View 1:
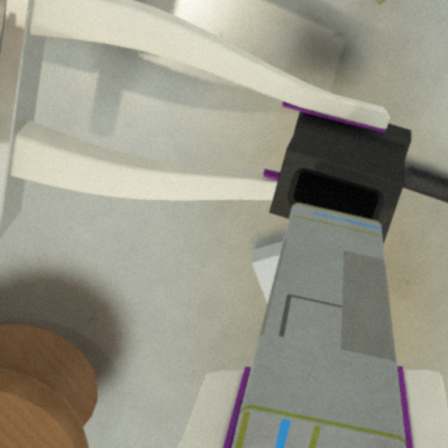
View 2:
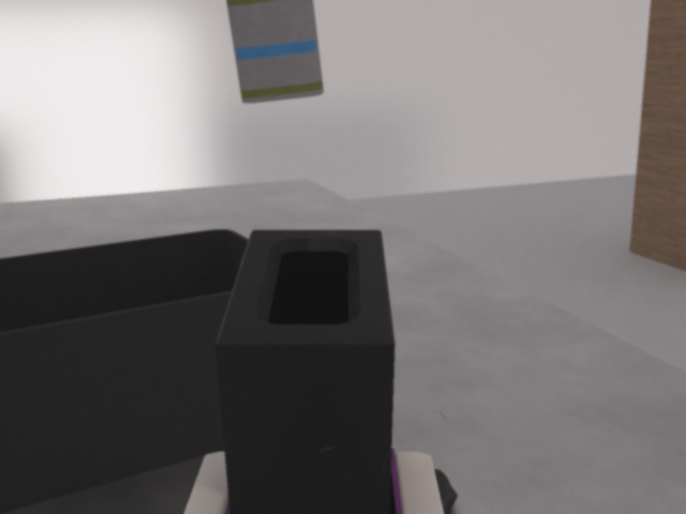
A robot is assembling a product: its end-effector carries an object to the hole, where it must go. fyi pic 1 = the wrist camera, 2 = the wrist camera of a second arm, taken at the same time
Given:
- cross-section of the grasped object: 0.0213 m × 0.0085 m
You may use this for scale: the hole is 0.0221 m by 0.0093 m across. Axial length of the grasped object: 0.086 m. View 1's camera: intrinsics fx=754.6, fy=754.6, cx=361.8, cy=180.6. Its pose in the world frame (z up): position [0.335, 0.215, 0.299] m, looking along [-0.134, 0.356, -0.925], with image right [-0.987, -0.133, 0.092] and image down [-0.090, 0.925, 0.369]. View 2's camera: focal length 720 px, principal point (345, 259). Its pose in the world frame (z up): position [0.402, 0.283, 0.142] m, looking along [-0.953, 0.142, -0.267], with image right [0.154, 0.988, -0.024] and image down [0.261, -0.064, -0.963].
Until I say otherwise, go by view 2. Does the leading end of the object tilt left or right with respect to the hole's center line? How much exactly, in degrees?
Right, 5.8°
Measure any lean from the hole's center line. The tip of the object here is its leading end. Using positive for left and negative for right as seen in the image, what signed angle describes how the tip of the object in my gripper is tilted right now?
-5.8°
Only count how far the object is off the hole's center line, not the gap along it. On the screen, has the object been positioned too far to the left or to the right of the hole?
It has been positioned too far to the left.
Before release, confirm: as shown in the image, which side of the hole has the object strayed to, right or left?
Left
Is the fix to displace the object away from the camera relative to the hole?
No
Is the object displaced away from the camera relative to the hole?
Yes
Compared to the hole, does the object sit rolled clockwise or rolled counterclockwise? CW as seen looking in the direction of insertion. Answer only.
Counterclockwise
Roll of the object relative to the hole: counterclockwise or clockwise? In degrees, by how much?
Counterclockwise, 3.0°
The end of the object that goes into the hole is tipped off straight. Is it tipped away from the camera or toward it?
toward
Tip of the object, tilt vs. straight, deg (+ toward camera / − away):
3.0°
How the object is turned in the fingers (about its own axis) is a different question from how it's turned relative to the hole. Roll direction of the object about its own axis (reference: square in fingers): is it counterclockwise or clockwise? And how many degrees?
Clockwise, 13.6°
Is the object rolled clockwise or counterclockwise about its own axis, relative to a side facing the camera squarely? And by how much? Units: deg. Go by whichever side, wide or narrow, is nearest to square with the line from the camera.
Clockwise, 2.7°
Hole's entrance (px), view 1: (335, 199)
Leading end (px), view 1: (333, 228)
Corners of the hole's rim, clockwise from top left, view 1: (299, 171), (380, 195), (370, 226), (290, 202)
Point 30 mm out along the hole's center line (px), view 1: (323, 248)
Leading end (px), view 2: (285, 85)
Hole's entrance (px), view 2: (311, 275)
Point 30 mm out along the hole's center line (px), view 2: (306, 28)
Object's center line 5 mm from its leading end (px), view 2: (279, 40)
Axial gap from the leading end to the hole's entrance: 23.6 mm
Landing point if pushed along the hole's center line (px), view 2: (291, 271)
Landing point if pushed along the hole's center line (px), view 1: (342, 191)
